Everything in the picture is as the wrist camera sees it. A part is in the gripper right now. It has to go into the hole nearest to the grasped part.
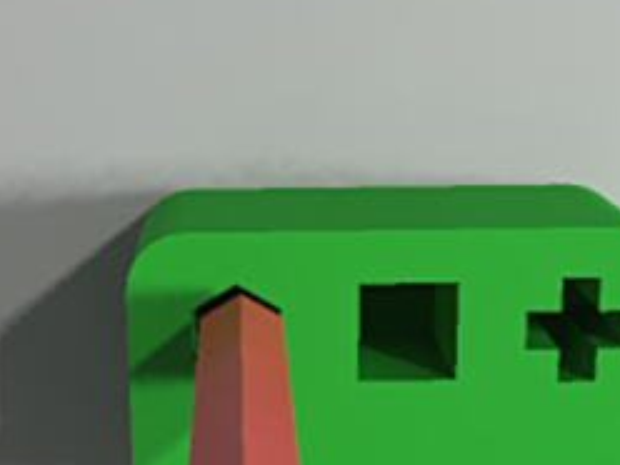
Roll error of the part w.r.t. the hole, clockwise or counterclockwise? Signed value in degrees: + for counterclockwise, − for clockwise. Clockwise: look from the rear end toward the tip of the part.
0
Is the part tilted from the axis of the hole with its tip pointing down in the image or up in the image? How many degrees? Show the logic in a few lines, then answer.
Tip at [241, 340]
50 mm back along its center line: [243, 456]
If it were straight, that would be at [243, 455]
The difference has a component of 1.6 px down in the image
At about 9.47 px/mm, that's 1.6 / 9.47 = 0.2 mm
Its rear end leans asin(0.2 / 50) = 0° that way
=> 0°
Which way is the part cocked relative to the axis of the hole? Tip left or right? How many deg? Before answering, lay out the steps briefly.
Tip at [241, 340]
50 mm back along its center line: [243, 456]
If it were straight, that would be at [243, 455]
The difference has a component of 0.1 px right
At about 9.9 px/mm, that's 0.1 / 9.9 = 0.0 mm
Its rear end leans asin(0.0 / 50) = 0° that way
=> 0°
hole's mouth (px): [236, 334]
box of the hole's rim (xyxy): [191, 286, 281, 381]
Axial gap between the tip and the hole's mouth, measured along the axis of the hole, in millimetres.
Hard to tell when looking along the axis: roughly 0 to 14 mm. A side view would help.
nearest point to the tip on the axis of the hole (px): [236, 340]
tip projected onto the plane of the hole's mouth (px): [241, 334]
